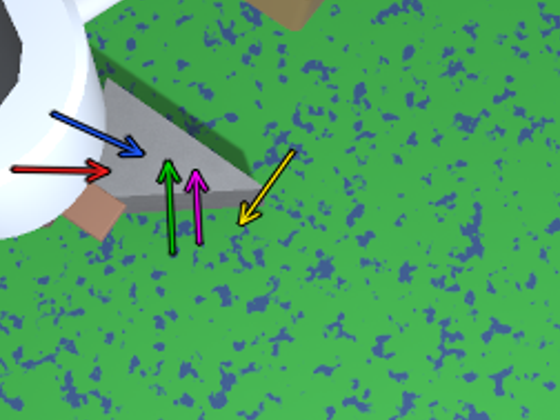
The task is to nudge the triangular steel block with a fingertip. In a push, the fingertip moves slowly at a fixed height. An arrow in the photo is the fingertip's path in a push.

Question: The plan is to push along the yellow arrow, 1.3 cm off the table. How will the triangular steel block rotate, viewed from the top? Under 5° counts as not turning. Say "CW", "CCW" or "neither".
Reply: CW
